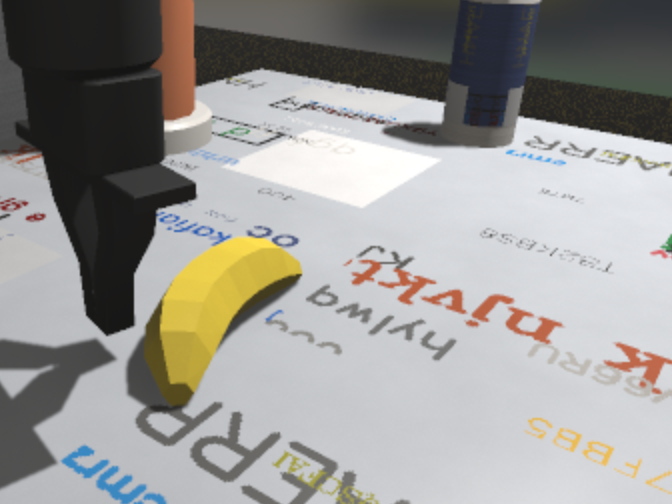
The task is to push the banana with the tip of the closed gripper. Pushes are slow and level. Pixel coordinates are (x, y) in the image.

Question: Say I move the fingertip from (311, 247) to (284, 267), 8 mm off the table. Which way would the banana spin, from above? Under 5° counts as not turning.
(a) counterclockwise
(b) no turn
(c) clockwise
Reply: b
